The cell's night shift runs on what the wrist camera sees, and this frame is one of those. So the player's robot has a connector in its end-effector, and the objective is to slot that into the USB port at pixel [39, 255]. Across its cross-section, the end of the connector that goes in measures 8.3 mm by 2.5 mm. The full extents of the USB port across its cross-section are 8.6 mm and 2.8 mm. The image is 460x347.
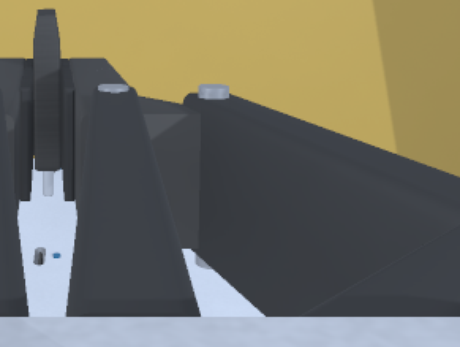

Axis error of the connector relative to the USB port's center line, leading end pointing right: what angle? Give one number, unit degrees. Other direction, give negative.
0

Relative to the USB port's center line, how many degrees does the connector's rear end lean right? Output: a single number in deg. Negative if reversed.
0

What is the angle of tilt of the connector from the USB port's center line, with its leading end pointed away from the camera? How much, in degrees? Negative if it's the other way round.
-3

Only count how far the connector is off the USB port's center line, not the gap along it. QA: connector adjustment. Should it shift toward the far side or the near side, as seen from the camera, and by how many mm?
Far side, 11.7 mm
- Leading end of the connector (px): [48, 189]
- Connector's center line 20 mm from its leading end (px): [47, 102]
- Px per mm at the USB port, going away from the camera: 2.1
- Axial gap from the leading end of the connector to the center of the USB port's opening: 22.7 mm
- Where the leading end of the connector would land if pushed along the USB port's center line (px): [48, 282]
